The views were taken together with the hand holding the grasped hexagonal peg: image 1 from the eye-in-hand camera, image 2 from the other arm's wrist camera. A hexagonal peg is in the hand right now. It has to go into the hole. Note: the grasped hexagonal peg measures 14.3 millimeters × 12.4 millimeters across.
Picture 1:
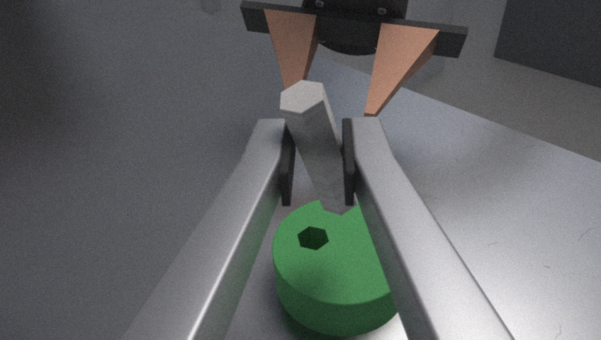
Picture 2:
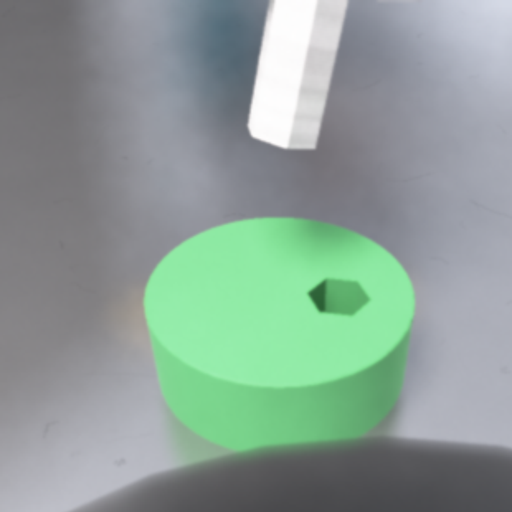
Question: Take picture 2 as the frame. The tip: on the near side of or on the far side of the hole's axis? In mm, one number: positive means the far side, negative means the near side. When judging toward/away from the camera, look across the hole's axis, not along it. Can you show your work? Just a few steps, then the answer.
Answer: Picture 2: tip at (281, 137), hole at (338, 296)
Picture 1: tip at (340, 199), hole at (313, 237)
Let g be the gap along the axis, d the offset away from picture 2's camera, and s the offset to the right in picture 2
s ≈ -12.5 mm
In picture 2 it looks 30.4 mm out along the axis: 0.78 g + 0.62 d + 0.03 s = 30.4
In picture 1 it looks 13.5 mm out along the axis: 0.68 g - 0.72 d + 0.15 s = 13.5
Solving: g = 32.2 mm, d = 9.1 mm
Answer: 9.1
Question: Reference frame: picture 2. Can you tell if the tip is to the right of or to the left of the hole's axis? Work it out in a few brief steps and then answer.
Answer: Tip at (281, 137), hole at (338, 296)
Gap along the axis ≈ 32.2 mm
Pushed straight in, it lands at (284, 270)
Its miss has a component of 55.4 px left
Scale that way ≈ 4.43 px/mm
Offset = 55.4 / 4.43 = 12.5 mm
Answer: left
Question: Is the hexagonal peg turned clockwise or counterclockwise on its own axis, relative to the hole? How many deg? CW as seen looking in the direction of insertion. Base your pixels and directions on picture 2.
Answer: 14° clockwise
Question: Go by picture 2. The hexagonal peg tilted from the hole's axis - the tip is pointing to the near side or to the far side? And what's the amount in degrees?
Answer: 13° to the near side
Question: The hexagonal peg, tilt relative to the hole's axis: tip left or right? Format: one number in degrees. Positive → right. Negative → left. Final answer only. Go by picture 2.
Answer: -12
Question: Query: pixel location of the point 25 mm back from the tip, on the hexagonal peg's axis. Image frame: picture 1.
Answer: (323, 155)
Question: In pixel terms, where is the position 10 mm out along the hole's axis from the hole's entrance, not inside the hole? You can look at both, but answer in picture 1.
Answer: (312, 221)
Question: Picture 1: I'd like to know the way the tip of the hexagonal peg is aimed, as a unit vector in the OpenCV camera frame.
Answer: [0.27, 0.63, 0.73]
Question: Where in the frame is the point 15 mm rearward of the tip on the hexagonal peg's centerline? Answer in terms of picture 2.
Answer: (297, 56)
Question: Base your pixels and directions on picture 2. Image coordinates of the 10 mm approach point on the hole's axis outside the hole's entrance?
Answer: (340, 259)
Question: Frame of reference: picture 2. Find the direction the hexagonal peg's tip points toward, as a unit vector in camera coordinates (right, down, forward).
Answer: [-0.26, 0.82, 0.52]
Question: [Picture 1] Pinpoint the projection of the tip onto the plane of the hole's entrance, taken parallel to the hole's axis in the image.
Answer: (339, 257)
